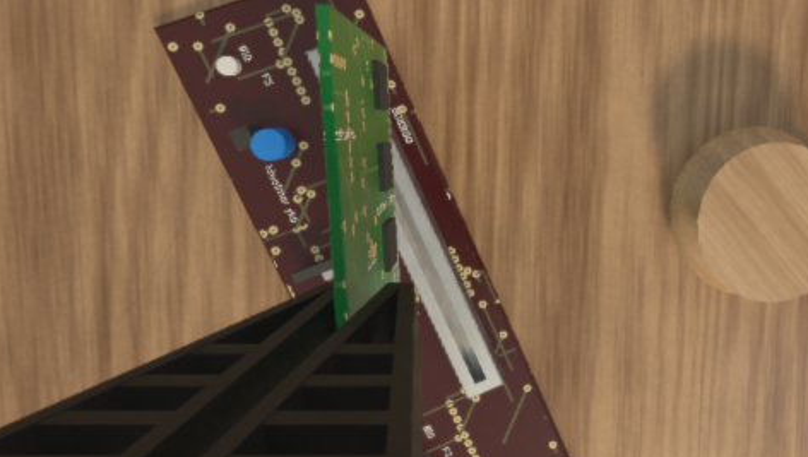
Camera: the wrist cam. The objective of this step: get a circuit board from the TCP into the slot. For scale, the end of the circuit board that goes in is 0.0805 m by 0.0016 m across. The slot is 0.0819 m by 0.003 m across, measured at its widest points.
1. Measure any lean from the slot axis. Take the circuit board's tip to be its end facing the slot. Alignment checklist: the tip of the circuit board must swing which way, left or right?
right
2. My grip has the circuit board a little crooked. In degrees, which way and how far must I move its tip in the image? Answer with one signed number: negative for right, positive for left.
-3.9°
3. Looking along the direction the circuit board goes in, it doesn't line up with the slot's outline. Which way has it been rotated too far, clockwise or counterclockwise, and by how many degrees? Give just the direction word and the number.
clockwise 20.0
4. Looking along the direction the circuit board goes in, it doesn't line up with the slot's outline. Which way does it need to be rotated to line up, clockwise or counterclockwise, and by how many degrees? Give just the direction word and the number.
counterclockwise 20.0
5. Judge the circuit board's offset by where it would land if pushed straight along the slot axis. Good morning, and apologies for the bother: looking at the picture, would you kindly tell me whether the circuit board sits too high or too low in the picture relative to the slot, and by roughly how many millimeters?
Too low, by 1 mm
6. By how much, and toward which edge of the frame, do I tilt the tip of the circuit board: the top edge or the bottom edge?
1.8° toward the top edge
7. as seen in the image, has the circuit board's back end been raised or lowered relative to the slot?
it's been raised.
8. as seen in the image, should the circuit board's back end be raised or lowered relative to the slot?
it should be lowered.
